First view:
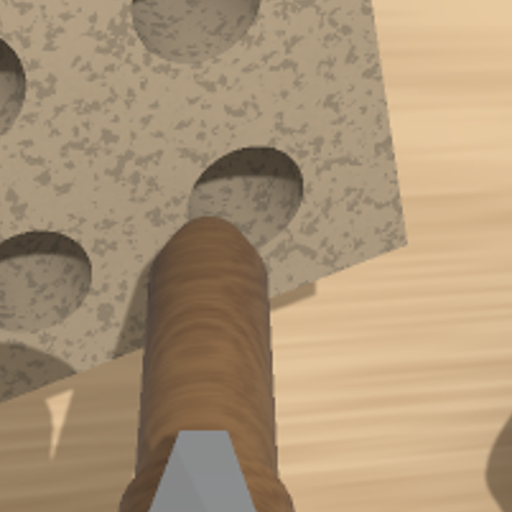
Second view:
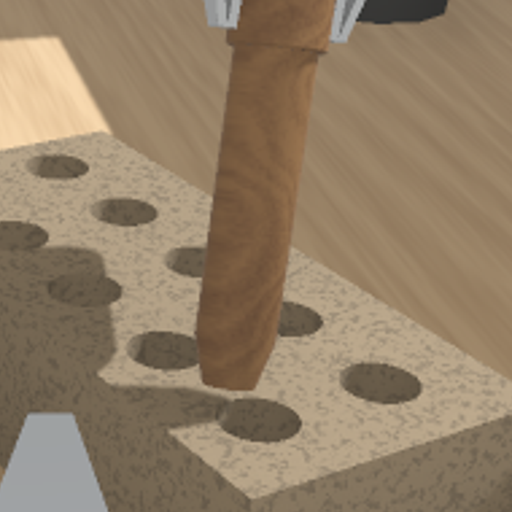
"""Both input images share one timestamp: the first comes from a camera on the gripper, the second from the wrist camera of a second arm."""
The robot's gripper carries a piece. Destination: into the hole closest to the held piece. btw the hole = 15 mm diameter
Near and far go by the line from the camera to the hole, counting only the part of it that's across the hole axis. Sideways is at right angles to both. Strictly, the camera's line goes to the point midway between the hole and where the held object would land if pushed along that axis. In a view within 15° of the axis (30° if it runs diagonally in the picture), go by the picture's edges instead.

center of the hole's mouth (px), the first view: [245, 200]
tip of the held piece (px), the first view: [208, 251]
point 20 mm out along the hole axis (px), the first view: [301, 298]
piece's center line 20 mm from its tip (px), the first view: [207, 333]
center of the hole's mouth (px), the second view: [258, 419]
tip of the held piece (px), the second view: [228, 385]
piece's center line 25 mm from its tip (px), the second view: [249, 239]
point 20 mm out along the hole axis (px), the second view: [273, 315]
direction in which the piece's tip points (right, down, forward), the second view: [-0.10, 0.95, 0.28]
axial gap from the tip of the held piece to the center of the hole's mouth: 4 mm
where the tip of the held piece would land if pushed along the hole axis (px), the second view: [225, 405]
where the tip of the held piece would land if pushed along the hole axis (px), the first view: [198, 233]

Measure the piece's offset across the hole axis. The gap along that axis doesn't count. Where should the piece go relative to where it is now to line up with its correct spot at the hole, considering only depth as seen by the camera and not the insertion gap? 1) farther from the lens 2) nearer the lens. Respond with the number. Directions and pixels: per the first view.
2

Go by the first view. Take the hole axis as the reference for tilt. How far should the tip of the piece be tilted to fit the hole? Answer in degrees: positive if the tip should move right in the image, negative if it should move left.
-12°

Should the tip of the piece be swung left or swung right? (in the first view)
It should be swung left.

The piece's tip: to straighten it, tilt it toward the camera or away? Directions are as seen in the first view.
Toward, by 17°.

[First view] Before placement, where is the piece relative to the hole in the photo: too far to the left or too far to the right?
It's too far to the left.

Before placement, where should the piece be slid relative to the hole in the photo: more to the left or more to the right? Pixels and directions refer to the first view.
It should be slid more to the right.

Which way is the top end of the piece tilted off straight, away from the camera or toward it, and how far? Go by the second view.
Away from the camera, 21 degrees
